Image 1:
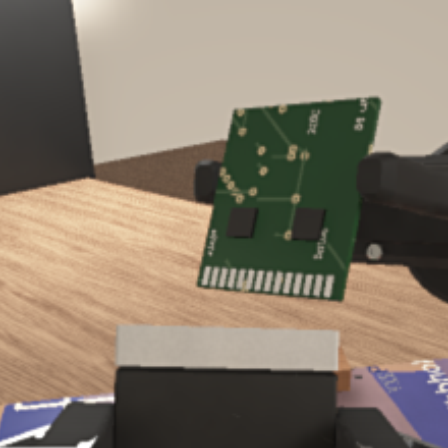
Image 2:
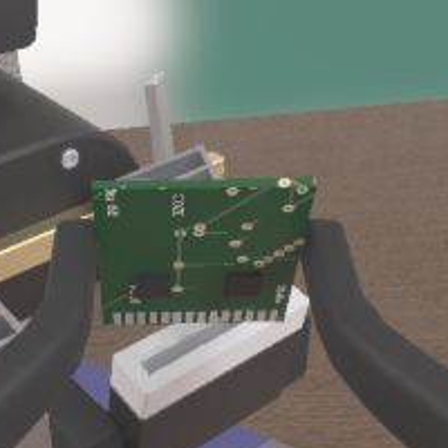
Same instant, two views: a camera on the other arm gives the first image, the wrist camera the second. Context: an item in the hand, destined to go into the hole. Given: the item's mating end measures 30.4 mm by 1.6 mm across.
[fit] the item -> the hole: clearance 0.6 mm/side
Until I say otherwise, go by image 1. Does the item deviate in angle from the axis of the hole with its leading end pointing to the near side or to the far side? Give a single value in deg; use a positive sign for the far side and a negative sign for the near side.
-6
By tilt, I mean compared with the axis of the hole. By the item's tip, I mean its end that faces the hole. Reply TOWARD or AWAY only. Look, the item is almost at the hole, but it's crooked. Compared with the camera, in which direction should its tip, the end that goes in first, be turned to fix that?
AWAY
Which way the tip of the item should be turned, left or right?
It should be turned to the right.
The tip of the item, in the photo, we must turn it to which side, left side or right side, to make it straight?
right
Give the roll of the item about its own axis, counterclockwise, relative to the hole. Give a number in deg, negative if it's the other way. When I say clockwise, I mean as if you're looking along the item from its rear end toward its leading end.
-36
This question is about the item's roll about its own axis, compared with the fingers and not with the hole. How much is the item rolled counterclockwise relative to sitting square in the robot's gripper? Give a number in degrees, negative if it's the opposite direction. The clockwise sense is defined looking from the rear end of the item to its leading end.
1
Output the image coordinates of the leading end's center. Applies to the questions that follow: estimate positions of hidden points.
x=264, y=294
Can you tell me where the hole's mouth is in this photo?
x=228, y=327
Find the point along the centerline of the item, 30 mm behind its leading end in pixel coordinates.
x=296, y=136
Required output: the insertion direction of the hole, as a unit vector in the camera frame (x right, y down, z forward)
[-0.03, 1.00, 0.02]
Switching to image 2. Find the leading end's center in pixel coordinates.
x=193, y=319
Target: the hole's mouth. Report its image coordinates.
x=215, y=327
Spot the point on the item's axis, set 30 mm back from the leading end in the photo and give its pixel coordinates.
x=201, y=210
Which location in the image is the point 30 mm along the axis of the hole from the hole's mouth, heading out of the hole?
x=242, y=200
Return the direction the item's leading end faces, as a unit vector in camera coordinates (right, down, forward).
[0.00, 0.60, 0.80]
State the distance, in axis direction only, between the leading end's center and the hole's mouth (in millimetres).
6 mm
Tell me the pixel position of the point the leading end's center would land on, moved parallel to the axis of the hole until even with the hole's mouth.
x=189, y=343
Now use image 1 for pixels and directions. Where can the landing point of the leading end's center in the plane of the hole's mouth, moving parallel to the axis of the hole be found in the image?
x=263, y=328
